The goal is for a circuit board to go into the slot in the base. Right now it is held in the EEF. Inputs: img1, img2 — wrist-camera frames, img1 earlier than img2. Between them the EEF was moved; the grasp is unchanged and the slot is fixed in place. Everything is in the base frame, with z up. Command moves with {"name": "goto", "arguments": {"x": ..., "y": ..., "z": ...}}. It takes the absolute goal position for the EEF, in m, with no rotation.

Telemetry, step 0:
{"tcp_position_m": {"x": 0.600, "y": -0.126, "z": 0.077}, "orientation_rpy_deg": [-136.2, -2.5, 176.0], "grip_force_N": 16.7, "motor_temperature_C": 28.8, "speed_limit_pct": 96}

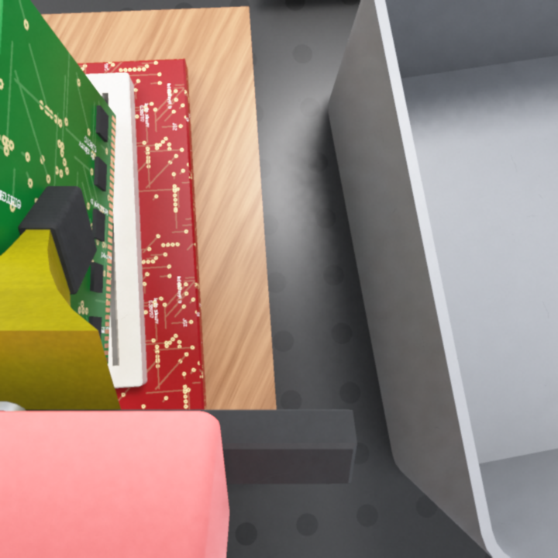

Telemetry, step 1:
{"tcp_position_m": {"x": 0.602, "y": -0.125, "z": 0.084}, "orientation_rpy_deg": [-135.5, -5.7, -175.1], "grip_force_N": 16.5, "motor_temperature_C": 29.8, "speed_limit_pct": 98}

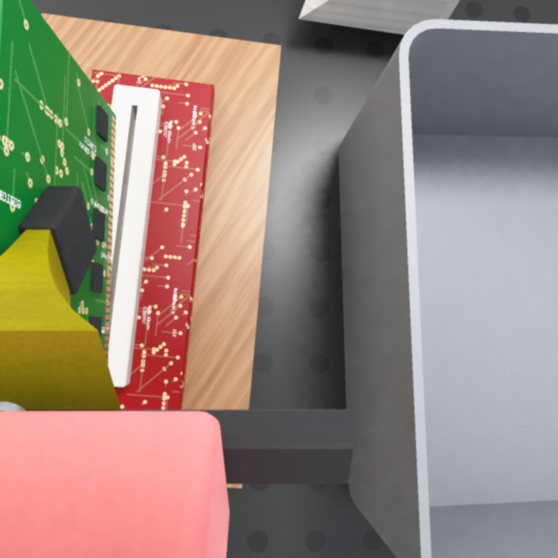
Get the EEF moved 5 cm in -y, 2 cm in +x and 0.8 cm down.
{"name": "goto", "arguments": {"x": 0.622, "y": -0.175, "z": 0.076}}

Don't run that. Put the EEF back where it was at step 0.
{"name": "goto", "arguments": {"x": 0.600, "y": -0.126, "z": 0.077}}
